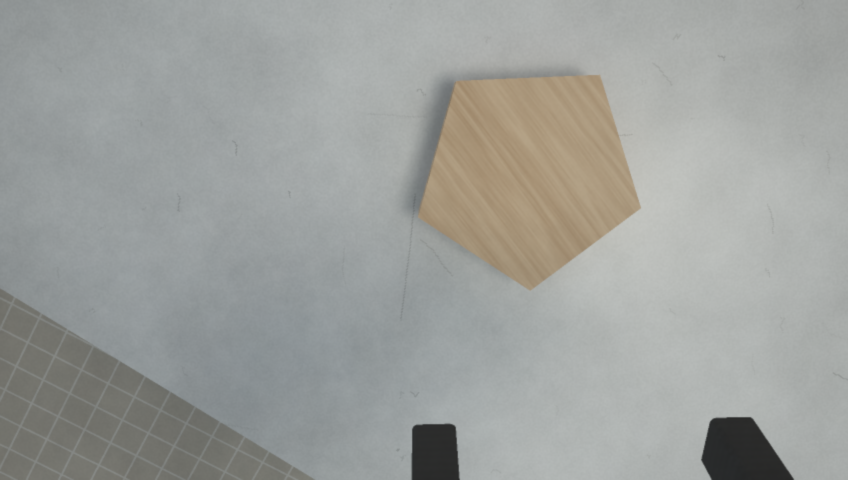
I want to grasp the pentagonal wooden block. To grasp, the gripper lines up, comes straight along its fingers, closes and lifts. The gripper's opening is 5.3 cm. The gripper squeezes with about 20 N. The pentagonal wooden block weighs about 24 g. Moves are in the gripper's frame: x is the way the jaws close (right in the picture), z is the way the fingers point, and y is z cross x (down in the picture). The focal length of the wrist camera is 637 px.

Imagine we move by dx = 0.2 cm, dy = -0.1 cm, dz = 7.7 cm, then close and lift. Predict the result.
It slips out as the fingers close.

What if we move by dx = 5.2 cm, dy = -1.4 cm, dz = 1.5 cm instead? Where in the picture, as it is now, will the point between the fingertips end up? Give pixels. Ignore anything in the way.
(800, 342)

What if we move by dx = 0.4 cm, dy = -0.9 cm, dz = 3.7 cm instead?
(566, 310)

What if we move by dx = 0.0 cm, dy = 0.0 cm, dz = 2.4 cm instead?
(558, 371)

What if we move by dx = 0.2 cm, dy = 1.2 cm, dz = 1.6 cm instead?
(571, 433)
